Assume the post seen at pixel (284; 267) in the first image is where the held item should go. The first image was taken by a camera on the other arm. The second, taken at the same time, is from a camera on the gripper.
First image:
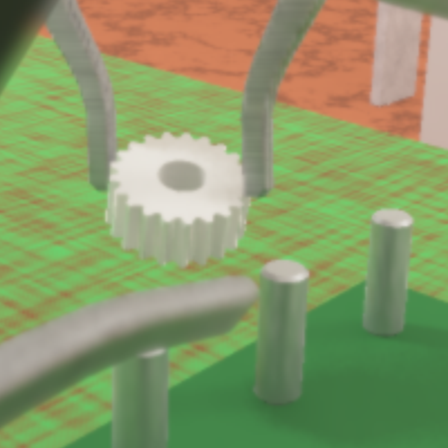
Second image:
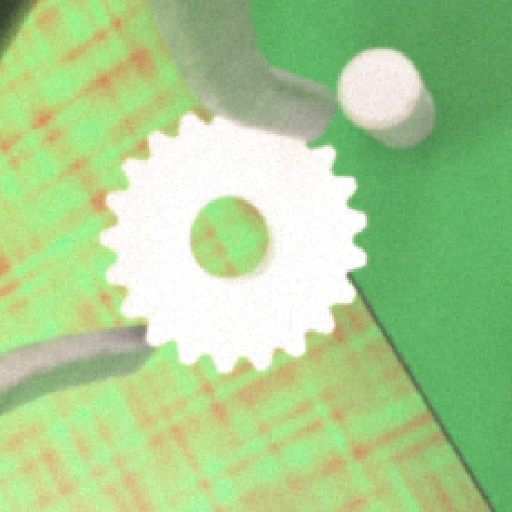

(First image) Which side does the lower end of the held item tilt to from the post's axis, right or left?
left
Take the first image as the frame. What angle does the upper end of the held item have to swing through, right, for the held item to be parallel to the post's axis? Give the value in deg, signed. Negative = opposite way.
-6
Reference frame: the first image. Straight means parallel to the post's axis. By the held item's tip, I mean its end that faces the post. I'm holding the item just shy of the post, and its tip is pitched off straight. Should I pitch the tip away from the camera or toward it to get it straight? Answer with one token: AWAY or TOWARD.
TOWARD
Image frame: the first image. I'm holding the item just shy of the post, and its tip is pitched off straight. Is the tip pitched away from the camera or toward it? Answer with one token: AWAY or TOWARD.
AWAY
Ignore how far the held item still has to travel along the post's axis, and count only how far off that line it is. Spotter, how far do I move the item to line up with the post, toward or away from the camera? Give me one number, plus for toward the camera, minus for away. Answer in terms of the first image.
+11.5 mm
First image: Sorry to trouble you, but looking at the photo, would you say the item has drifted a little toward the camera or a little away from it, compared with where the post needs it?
away
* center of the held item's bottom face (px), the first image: (176, 218)
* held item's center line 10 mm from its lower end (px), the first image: (181, 185)
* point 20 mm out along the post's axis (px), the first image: (289, 182)
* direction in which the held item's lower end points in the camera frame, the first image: [-0.19, 0.78, 0.60]
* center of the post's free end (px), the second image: (377, 88)
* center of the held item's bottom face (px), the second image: (227, 237)
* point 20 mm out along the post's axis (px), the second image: (353, 62)
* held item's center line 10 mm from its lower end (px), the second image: (233, 238)
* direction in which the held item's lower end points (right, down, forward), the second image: [-0.05, -0.02, 1.00]
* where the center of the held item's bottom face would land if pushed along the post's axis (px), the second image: (240, 237)
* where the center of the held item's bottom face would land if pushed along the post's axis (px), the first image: (176, 243)
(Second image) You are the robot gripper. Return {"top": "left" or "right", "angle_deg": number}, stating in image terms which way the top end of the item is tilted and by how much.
{"top": "right", "angle_deg": 20}
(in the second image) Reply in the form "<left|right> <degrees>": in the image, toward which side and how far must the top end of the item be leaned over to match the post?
left 20
